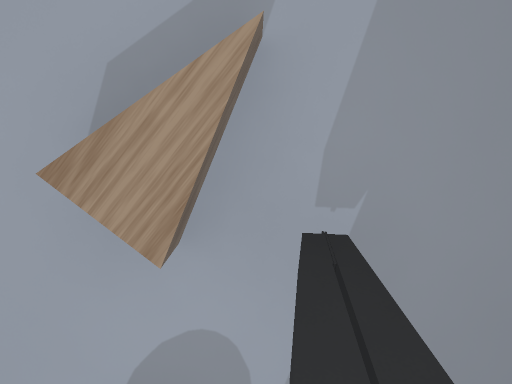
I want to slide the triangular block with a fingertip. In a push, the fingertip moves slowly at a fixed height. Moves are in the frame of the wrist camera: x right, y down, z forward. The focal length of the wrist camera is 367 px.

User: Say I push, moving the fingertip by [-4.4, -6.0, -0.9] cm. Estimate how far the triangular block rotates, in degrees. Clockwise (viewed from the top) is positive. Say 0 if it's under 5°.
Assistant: -43

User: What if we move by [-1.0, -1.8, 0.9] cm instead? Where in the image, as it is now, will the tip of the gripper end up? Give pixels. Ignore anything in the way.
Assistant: [287, 196]
